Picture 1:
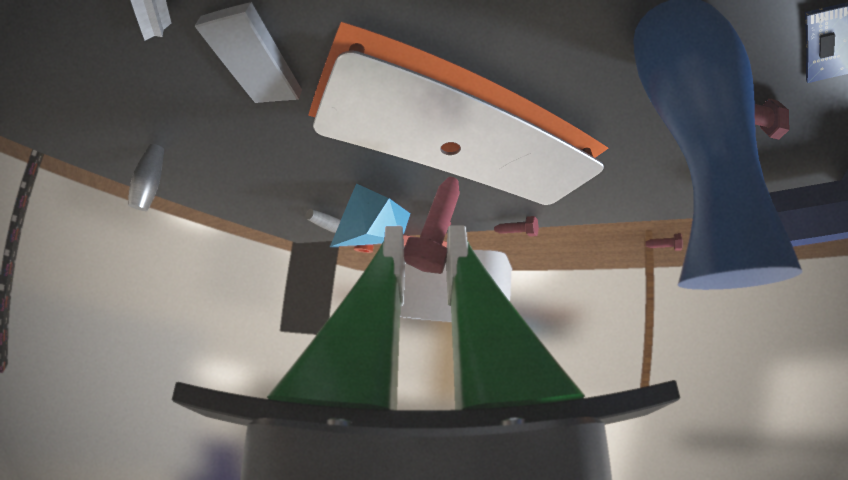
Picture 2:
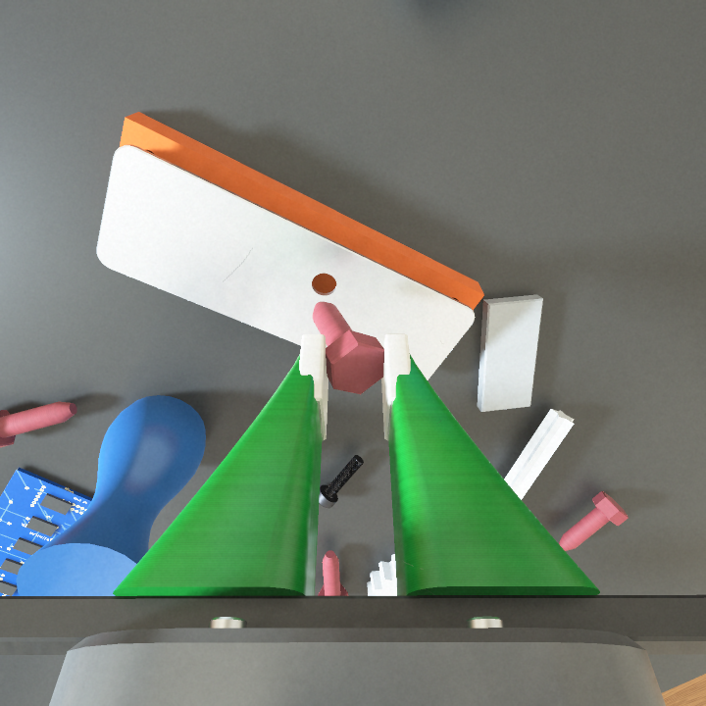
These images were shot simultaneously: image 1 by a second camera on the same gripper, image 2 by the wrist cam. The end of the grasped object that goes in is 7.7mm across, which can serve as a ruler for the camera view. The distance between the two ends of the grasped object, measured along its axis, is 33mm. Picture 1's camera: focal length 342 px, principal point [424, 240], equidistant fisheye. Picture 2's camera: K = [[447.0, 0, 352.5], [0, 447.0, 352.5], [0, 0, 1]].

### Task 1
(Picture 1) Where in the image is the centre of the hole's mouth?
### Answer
[450, 148]
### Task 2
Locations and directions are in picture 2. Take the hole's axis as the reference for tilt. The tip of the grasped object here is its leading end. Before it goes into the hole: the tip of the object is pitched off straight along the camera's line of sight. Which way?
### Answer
Away from the lens
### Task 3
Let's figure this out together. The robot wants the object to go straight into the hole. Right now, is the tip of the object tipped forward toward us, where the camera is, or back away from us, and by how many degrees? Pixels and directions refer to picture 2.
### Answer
Back away from us, 6 degrees.
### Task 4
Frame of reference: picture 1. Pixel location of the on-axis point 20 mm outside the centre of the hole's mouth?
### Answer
[453, 192]
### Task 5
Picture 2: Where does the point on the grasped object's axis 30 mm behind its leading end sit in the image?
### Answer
[355, 363]
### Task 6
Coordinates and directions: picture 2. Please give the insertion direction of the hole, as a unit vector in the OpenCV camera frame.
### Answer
[0.00, -0.59, 0.81]
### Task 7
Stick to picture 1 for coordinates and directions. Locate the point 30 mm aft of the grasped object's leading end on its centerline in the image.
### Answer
[425, 256]
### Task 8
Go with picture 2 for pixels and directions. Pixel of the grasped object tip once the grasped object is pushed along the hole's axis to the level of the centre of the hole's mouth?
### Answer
[323, 284]
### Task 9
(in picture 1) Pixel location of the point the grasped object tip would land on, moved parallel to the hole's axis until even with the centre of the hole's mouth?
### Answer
[450, 148]
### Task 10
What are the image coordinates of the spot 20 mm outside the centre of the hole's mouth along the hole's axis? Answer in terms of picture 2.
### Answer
[320, 317]
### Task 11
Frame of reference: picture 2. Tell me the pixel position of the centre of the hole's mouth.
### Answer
[324, 284]
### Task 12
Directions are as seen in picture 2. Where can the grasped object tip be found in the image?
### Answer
[321, 307]
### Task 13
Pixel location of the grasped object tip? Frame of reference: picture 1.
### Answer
[452, 180]
